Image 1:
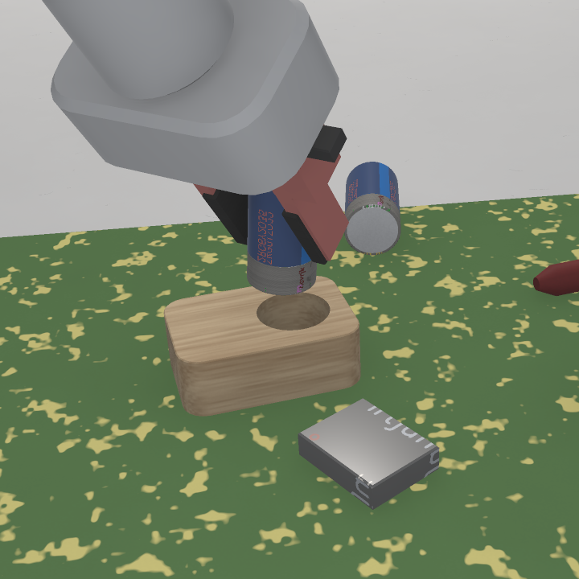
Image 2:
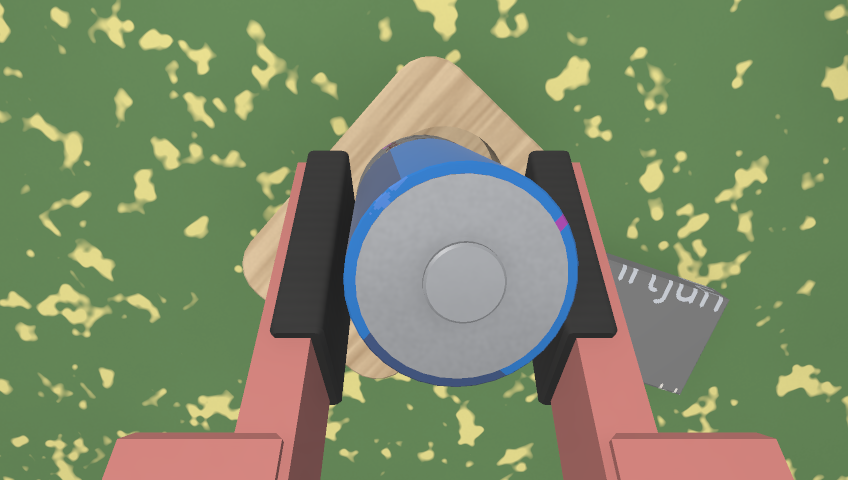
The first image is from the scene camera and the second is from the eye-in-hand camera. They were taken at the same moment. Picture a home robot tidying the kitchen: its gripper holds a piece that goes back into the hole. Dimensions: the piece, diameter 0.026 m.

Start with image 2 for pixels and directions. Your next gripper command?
Swing the piece's back end 5° to the left, pivoting on its tip. Shift the piece 4.5 mm to the right. Then guide it straight in.
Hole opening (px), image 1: [293, 310]
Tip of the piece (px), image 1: [281, 277]
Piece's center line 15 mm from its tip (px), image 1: [282, 242]
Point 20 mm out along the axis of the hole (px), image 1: [290, 264]
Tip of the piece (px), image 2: [422, 201]
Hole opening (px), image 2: [442, 190]
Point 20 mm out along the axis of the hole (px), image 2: [446, 209]
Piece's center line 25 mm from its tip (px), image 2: [437, 229]
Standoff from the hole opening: 13.1 mm
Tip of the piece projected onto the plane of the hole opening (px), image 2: [422, 189]
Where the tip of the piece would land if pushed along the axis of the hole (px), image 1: [283, 307]
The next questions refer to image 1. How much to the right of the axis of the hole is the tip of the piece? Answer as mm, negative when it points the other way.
-3.6
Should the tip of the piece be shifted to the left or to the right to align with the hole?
Right
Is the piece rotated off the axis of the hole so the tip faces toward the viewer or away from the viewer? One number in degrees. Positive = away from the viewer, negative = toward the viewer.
2
